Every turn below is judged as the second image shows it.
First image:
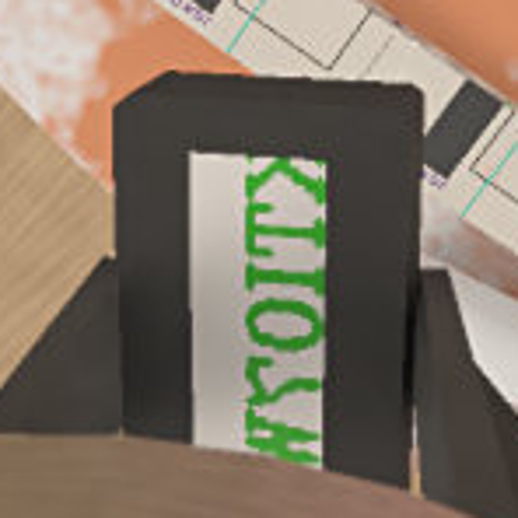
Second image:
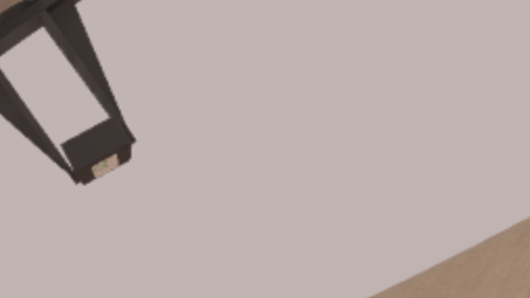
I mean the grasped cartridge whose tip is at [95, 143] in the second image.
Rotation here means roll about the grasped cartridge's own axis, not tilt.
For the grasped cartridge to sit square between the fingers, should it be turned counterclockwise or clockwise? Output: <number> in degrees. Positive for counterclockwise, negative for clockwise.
8
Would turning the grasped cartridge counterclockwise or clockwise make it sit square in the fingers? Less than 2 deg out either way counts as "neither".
Counterclockwise
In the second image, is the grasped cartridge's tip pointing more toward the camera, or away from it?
Toward
